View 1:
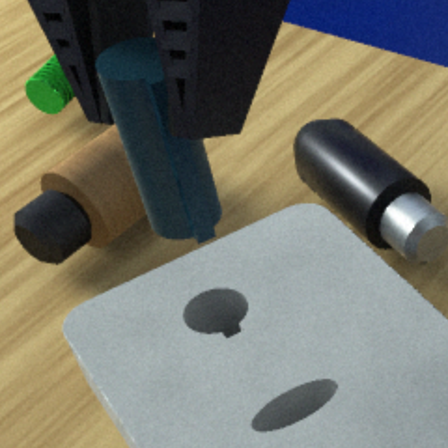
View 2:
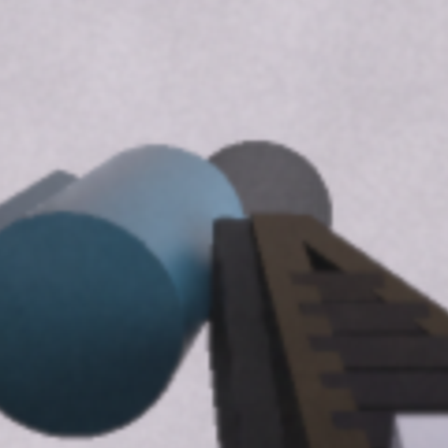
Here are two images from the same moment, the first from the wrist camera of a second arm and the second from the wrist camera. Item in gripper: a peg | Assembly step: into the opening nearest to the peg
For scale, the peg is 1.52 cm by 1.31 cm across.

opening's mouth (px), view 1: [215, 310]
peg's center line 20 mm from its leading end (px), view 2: [106, 285]
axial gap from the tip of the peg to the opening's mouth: 29.0 mm
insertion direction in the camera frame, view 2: [0.19, -0.17, 0.97]

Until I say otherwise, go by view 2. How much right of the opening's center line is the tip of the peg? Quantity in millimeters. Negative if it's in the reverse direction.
-4.6
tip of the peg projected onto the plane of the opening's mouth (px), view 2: [207, 177]
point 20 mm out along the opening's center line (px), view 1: [192, 236]
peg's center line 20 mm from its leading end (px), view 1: [156, 121]
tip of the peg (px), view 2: [157, 231]
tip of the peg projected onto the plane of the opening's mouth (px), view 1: [221, 328]
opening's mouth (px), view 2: [256, 214]
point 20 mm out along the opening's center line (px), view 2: [232, 254]

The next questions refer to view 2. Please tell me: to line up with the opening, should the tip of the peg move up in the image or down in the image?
down

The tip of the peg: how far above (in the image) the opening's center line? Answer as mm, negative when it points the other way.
3.3
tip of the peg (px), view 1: [186, 216]

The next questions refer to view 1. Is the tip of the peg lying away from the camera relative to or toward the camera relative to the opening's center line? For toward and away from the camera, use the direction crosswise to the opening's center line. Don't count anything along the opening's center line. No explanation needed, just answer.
toward

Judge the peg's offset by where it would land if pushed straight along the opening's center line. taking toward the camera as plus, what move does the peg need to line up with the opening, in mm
-5.7 mm
